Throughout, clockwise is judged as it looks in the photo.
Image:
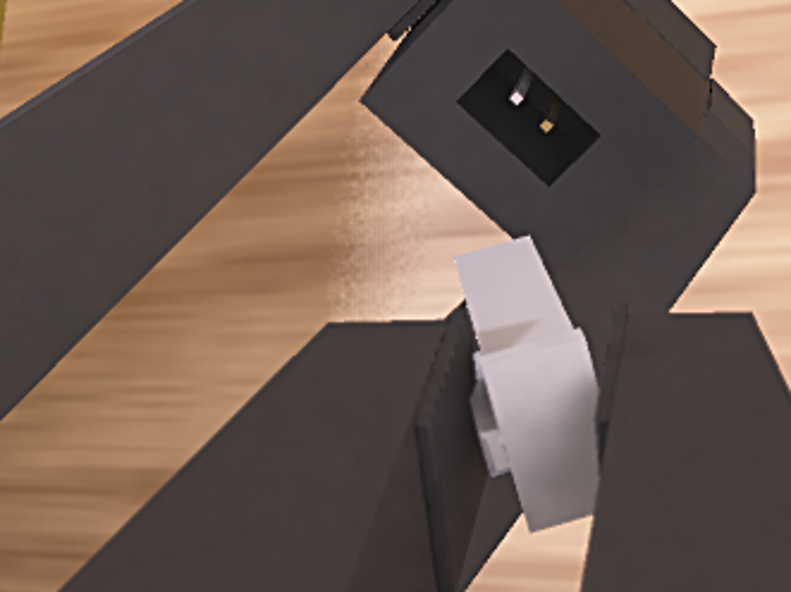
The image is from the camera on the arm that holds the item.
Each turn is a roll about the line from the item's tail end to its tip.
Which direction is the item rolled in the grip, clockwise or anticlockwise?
anticlockwise

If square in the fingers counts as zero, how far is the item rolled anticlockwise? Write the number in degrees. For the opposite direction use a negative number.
11
